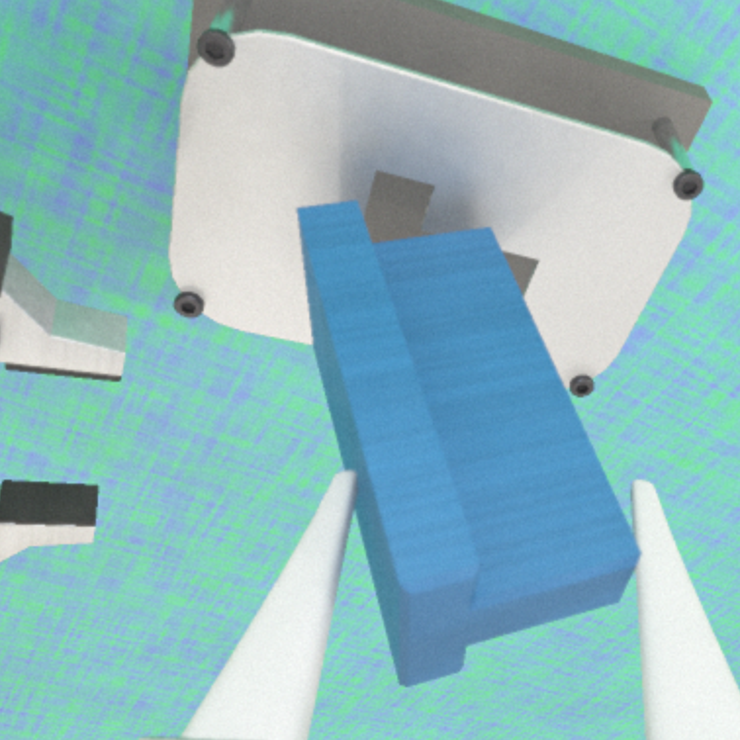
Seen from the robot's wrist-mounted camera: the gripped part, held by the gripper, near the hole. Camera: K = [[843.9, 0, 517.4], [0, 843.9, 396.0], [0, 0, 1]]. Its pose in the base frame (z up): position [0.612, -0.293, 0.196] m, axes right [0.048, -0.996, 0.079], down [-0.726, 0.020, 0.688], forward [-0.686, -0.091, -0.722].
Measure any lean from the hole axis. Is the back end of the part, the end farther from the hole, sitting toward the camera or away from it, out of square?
Away from it
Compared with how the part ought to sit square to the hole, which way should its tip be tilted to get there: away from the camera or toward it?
Away from the camera
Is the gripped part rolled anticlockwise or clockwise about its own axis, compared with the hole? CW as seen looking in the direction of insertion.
Anticlockwise
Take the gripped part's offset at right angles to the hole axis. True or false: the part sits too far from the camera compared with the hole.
False
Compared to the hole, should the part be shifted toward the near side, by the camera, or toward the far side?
Toward the far side, 7.8 mm.
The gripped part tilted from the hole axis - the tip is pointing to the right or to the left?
Left
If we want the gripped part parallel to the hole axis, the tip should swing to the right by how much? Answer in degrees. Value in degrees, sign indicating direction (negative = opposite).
+15.1
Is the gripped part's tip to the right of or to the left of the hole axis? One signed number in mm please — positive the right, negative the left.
-10.0
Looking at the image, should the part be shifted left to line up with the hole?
No
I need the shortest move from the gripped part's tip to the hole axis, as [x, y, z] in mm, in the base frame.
[-8.1, -9.7, 0.0]
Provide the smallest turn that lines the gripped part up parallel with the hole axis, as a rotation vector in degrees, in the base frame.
[-15, 9, 0]
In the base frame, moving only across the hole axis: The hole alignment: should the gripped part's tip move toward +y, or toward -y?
-y
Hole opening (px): (443, 270)
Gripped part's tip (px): (397, 264)
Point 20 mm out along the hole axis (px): (445, 325)
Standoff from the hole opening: 9.6 mm
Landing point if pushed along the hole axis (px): (398, 239)
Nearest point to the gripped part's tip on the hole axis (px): (444, 295)
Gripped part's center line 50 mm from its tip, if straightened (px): (391, 435)
